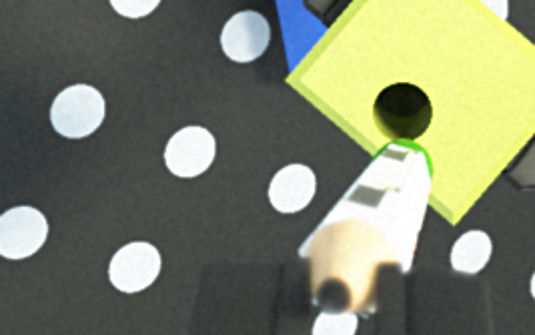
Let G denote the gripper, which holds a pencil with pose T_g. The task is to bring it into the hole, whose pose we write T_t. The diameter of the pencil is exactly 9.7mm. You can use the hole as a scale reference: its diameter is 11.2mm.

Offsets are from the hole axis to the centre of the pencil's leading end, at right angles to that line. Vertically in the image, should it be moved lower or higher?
Higher
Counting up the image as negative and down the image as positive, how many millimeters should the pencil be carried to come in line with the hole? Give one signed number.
-4.6 mm
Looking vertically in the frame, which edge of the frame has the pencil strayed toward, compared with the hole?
The bottom edge
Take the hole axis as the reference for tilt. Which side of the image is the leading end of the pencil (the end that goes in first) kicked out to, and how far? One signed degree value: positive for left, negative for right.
-2°
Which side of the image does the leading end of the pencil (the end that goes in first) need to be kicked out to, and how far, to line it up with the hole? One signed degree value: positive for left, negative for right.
2°
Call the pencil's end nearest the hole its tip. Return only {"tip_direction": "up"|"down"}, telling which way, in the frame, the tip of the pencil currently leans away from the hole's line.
{"tip_direction": "down"}
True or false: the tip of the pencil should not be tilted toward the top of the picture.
False
